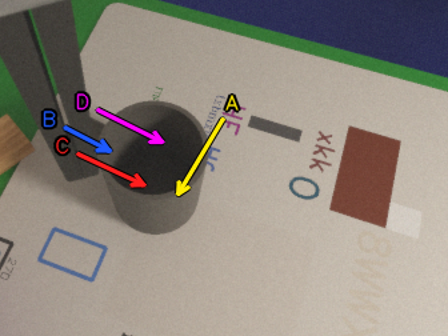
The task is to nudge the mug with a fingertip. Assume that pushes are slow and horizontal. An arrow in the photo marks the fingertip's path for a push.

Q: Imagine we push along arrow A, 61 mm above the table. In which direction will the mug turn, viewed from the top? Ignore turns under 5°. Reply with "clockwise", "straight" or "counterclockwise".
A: clockwise
